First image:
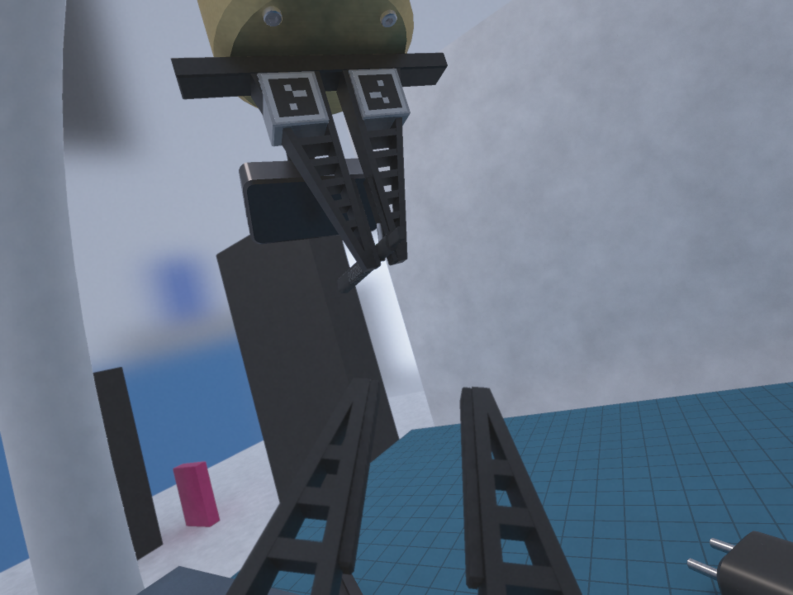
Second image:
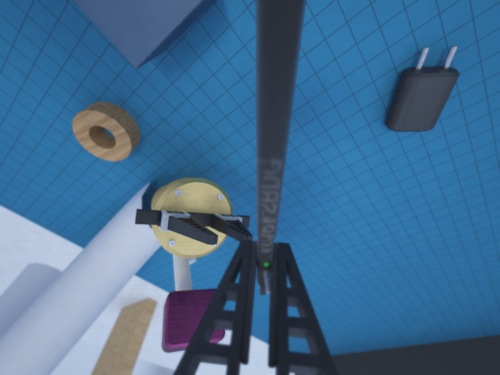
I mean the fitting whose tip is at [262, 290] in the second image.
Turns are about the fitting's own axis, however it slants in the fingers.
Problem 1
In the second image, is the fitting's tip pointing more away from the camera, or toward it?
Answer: Away
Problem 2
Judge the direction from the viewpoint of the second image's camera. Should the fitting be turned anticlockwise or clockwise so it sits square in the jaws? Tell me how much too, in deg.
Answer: 11° clockwise
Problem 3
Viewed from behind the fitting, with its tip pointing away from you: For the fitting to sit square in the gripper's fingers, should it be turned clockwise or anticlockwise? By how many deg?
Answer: 11° clockwise
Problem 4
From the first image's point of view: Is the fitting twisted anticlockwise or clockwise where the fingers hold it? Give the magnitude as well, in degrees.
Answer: 11° clockwise
